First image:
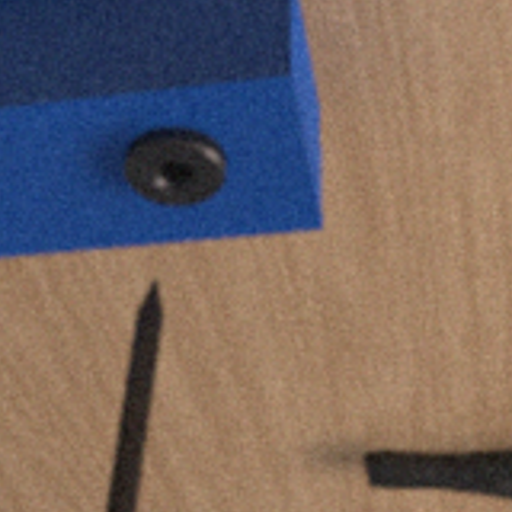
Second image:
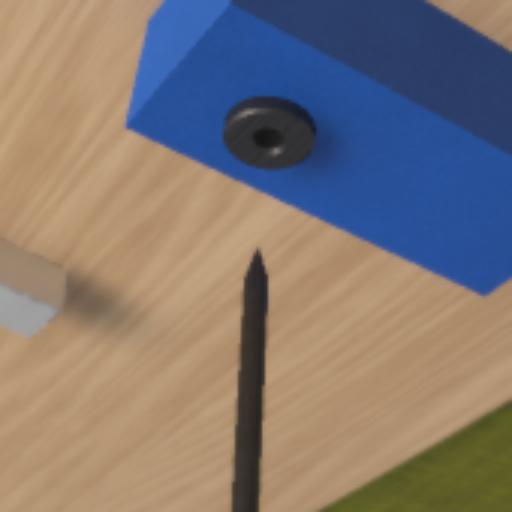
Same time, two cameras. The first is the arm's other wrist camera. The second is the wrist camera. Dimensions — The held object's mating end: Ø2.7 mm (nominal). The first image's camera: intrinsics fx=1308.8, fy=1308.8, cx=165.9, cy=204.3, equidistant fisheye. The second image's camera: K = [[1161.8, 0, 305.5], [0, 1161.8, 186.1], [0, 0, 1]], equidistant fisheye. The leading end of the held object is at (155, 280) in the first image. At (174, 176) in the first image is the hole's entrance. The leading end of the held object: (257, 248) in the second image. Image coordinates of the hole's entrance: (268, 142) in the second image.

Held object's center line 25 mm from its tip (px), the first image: (121, 505)
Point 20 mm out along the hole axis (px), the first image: (163, 331)
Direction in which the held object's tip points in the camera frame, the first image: [0.11, -0.77, 0.63]
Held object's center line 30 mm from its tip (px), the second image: (245, 499)
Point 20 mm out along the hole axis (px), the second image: (253, 279)
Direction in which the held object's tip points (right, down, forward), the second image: [0.02, -0.79, 0.61]
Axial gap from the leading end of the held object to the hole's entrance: 15 mm
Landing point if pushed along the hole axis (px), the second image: (268, 150)
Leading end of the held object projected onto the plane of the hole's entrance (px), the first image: (164, 169)
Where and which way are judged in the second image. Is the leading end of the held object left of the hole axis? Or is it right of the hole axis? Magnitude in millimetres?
0 mm
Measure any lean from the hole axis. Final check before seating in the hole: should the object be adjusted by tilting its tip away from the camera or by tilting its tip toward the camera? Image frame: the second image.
It should be adjusted by tilting its tip 2° away from the camera.
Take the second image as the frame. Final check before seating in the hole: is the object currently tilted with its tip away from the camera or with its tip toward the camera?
It is tilted with its tip 2° toward the camera.
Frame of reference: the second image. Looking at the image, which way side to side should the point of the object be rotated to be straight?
Right
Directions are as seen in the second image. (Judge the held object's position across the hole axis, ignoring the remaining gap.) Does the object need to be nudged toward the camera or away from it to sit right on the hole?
Toward it
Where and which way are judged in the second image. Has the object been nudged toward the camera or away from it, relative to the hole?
Away from it
